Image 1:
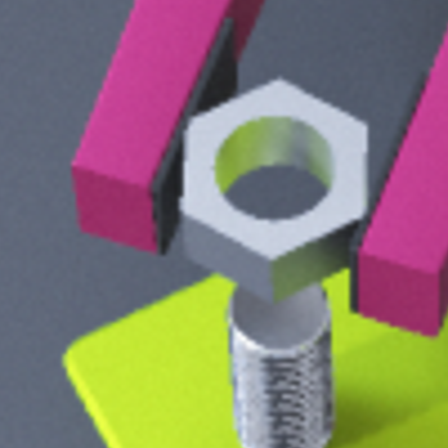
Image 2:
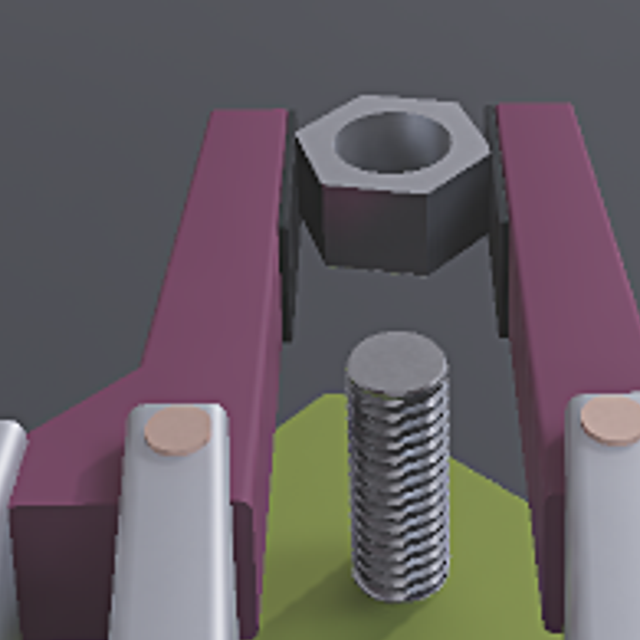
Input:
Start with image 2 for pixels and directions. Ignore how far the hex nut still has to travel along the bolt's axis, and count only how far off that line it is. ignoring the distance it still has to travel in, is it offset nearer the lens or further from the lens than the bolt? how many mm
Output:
nearer the lens, 0.9 mm
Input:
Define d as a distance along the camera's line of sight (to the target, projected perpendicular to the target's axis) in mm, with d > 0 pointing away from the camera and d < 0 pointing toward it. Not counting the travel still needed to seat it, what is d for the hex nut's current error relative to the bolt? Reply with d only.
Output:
-0.9
